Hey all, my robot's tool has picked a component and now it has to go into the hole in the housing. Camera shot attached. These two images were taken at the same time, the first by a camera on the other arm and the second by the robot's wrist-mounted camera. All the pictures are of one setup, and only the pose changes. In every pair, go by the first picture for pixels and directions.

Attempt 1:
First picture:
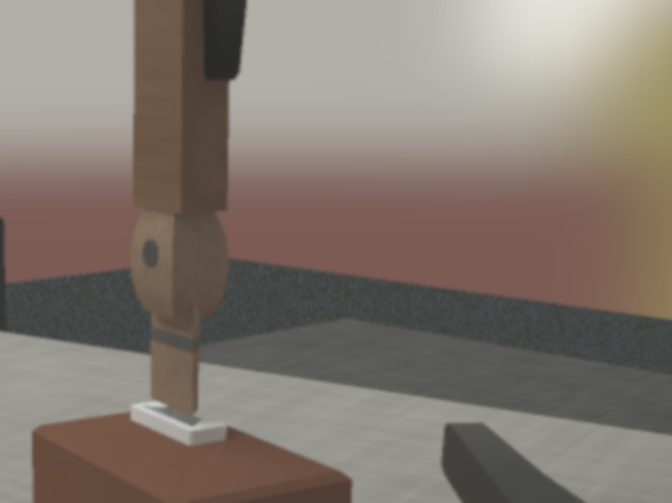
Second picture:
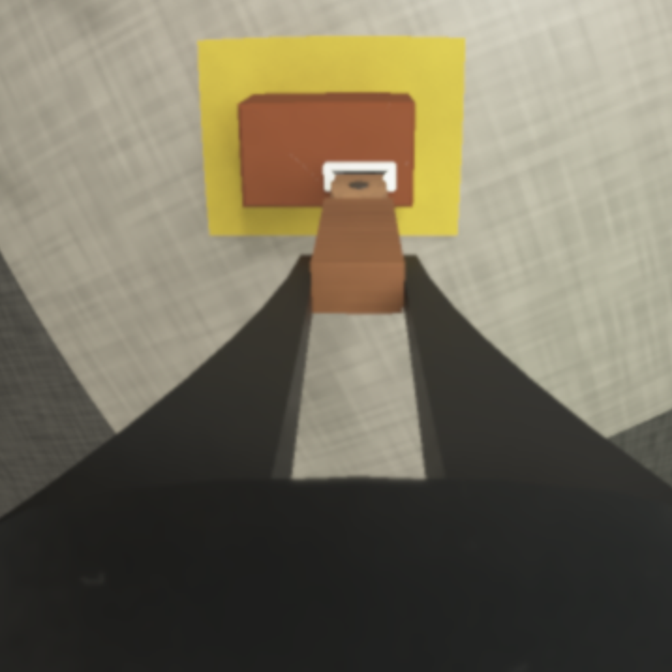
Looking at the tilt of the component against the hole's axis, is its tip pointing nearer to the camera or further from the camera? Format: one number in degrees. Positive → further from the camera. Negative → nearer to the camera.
0

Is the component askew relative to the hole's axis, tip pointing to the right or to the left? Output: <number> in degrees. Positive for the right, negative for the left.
0

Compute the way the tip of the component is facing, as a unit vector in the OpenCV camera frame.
[0.01, 0.98, 0.21]

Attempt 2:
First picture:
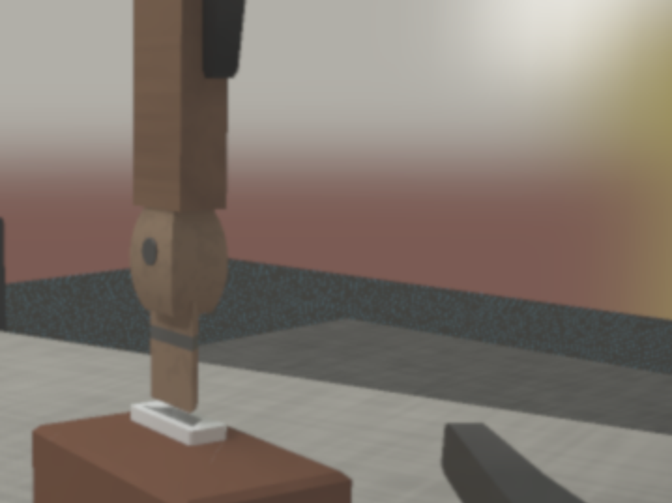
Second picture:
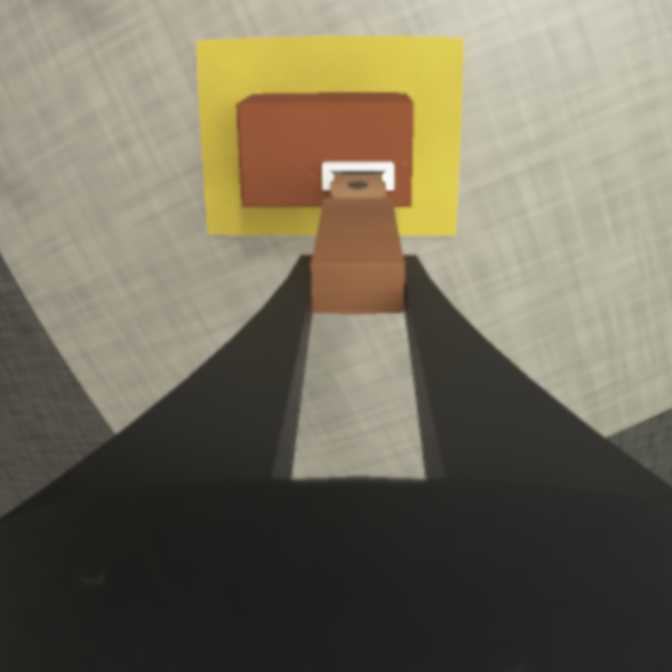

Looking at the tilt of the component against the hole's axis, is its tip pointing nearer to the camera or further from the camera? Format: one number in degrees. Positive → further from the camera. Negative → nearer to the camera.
0

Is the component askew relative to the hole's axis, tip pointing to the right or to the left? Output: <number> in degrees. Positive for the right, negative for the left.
0

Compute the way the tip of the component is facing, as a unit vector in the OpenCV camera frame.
[0.01, 0.98, 0.20]

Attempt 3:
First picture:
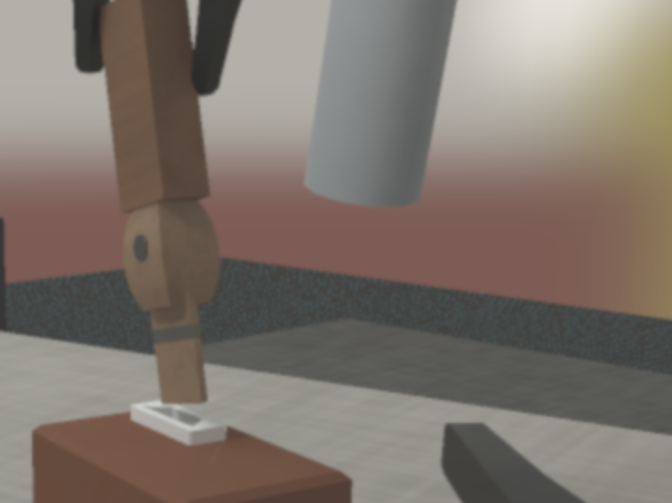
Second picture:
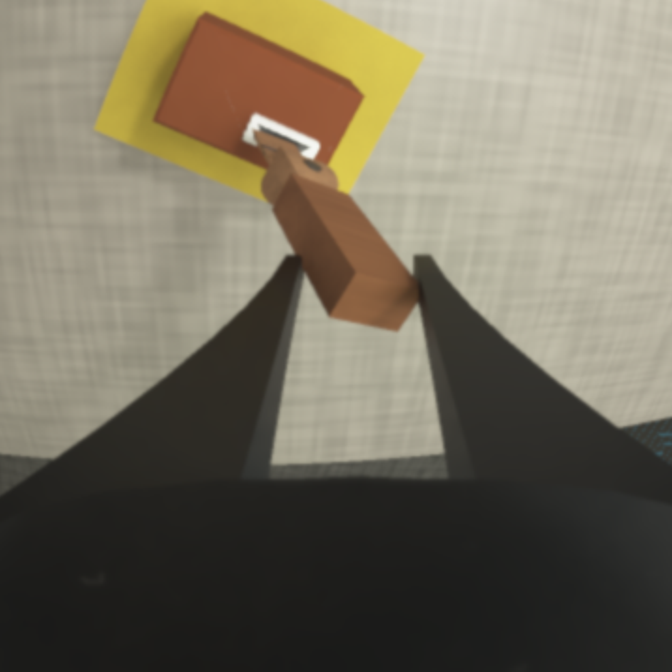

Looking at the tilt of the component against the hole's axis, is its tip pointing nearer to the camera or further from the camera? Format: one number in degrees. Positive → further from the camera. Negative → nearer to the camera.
-12

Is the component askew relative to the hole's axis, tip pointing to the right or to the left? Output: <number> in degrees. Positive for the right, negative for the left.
7

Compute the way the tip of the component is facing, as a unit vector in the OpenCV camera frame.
[0.11, 0.99, -0.02]

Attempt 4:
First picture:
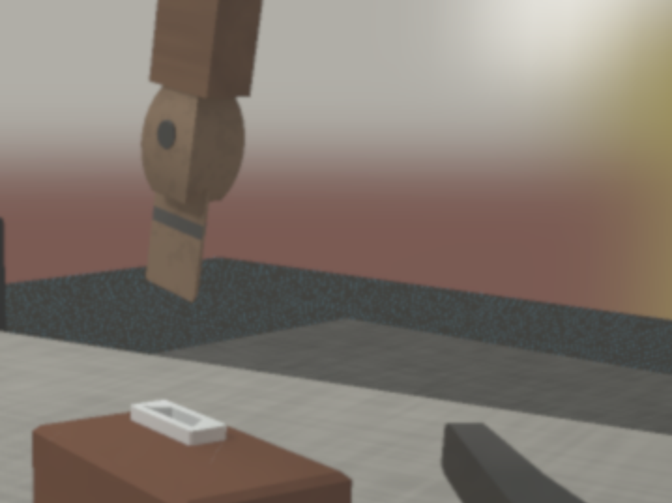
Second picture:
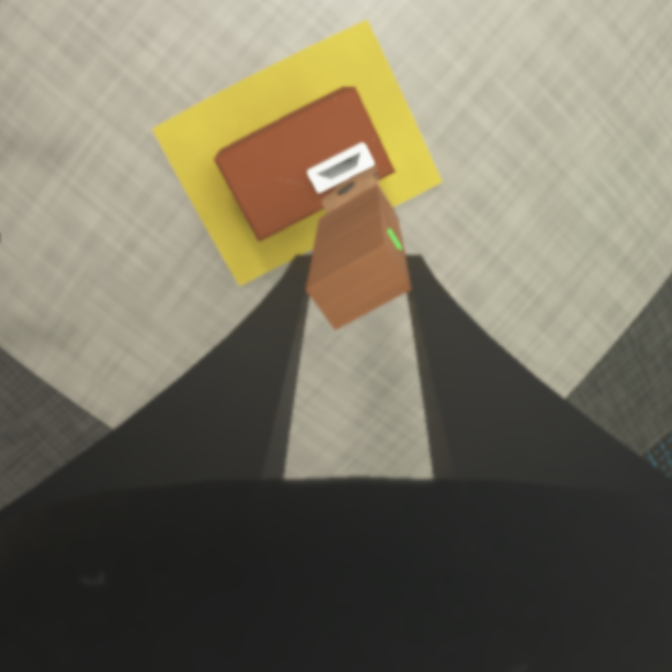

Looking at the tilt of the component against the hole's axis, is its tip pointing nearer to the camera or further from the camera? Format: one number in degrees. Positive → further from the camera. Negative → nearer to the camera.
9

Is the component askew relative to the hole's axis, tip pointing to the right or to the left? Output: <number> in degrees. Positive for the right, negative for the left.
-6

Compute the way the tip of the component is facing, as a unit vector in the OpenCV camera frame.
[-0.09, 0.93, 0.35]
